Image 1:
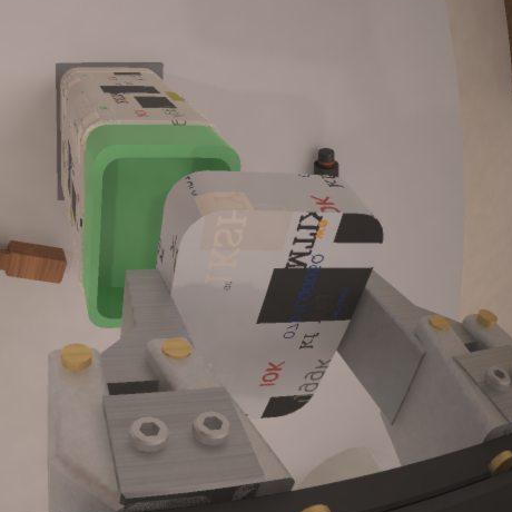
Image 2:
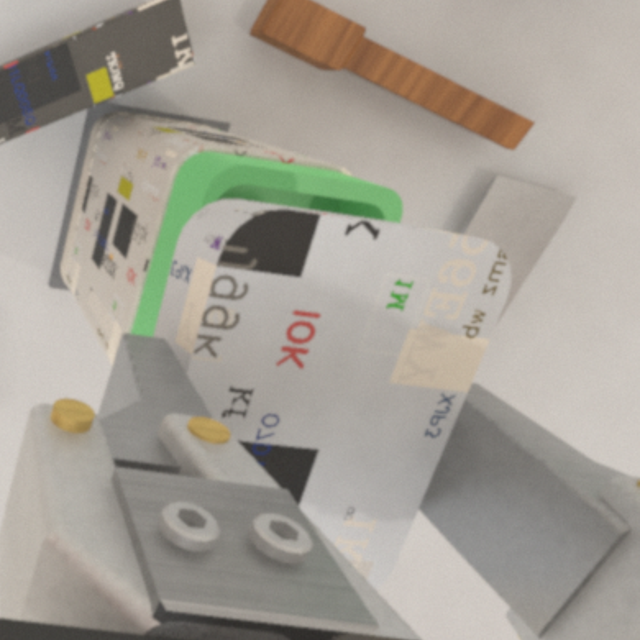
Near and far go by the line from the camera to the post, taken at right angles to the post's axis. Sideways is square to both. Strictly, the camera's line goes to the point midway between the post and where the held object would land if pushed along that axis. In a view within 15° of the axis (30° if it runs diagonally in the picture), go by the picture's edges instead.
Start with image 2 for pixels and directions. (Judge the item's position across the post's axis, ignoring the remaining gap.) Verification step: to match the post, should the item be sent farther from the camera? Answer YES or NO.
YES
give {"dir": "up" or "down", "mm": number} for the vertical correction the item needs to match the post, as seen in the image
{"dir": "up", "mm": 10}
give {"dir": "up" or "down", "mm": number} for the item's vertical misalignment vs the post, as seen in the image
{"dir": "down", "mm": 10}
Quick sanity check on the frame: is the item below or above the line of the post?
Below
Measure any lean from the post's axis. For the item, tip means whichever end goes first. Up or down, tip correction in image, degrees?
Up 6.6°
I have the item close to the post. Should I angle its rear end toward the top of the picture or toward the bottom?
Bottom
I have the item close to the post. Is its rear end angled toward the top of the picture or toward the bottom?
Top
